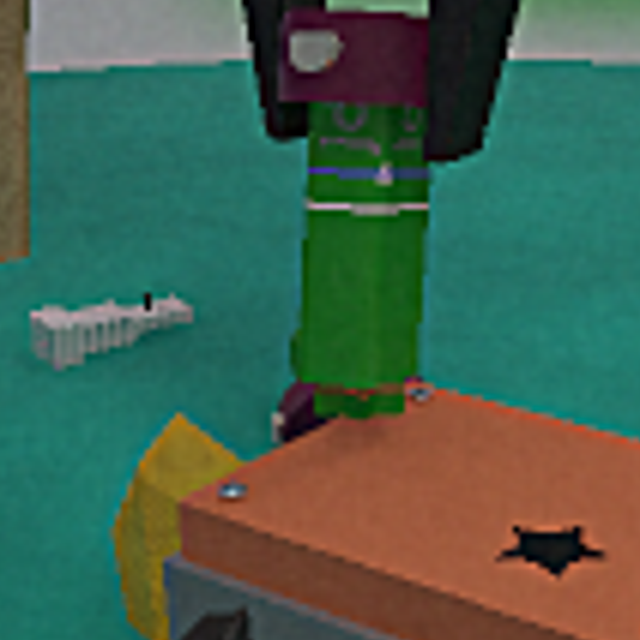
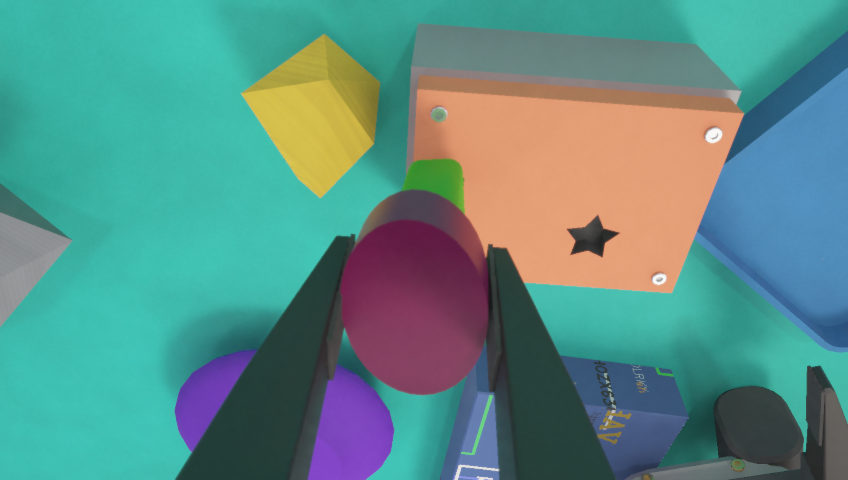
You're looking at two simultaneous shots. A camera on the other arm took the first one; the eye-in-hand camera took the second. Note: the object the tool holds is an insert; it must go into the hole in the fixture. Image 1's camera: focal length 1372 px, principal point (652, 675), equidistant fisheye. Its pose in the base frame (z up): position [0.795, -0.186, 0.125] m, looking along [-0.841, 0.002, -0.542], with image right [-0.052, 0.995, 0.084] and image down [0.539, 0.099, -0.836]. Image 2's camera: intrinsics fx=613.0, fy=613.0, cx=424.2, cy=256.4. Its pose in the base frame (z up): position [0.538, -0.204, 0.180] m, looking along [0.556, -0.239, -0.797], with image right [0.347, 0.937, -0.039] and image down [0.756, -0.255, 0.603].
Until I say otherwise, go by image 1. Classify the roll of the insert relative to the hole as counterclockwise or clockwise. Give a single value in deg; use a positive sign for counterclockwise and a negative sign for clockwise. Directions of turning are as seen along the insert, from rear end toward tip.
9
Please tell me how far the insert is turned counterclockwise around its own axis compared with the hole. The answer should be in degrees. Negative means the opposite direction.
9
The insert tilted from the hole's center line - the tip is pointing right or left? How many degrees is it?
left, 2°
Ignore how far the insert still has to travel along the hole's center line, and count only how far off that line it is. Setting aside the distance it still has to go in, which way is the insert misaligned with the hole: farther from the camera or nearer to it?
Farther
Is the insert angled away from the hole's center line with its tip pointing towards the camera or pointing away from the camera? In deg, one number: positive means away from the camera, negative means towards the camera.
-9
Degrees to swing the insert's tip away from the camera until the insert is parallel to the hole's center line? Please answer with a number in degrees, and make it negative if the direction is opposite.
9
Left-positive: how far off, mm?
27 mm
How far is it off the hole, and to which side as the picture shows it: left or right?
27 mm to the left
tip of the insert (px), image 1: (357, 411)
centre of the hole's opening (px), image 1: (551, 548)
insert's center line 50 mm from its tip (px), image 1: (377, 74)
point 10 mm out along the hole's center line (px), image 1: (555, 477)
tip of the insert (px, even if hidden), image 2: (438, 186)
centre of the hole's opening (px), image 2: (591, 238)
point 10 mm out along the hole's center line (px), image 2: (598, 260)
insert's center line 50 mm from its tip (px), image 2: (418, 289)
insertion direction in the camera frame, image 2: [0.04, -0.60, 0.80]
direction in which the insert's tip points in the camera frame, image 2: [0.09, -0.47, 0.88]
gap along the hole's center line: 4 mm
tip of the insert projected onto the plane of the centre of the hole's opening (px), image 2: (438, 178)
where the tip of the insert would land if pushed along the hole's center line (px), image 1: (357, 435)
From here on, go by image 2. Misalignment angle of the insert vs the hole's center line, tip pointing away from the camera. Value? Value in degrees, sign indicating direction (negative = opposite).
10
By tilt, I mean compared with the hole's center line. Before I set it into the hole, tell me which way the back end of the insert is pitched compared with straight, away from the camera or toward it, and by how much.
Toward the camera by 10°
